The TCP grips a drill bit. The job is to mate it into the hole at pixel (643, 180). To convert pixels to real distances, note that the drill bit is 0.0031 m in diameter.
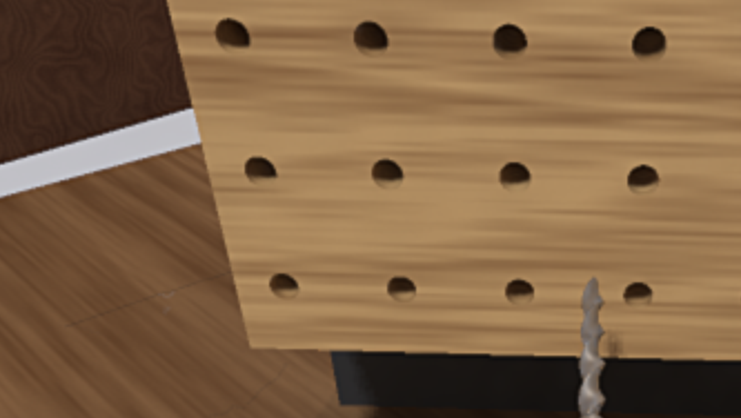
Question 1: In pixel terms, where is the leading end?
(593, 287)

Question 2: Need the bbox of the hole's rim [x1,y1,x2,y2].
[627, 164, 659, 195]

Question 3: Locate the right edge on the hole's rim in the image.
(659, 180)

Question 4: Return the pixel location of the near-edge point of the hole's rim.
(644, 164)

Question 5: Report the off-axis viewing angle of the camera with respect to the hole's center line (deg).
22.5

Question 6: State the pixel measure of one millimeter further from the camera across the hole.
6.9

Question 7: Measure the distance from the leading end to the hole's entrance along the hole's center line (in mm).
11.2

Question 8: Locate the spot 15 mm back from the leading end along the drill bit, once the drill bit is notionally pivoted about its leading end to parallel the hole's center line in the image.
(589, 344)

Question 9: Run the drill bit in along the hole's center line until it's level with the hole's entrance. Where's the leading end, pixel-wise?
(595, 250)

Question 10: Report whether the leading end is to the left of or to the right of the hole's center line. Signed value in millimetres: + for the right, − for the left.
-6.5

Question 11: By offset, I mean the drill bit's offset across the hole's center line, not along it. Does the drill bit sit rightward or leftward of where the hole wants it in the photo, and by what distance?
Leftward, 6.5 mm

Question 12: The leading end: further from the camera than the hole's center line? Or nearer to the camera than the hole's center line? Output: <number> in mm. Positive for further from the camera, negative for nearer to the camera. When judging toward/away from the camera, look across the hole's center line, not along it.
10.7

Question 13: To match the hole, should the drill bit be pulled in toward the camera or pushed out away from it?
Pulled in

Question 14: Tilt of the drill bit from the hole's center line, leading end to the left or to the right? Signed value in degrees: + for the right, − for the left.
-1.5

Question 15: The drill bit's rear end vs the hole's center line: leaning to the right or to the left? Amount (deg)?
1.5° right
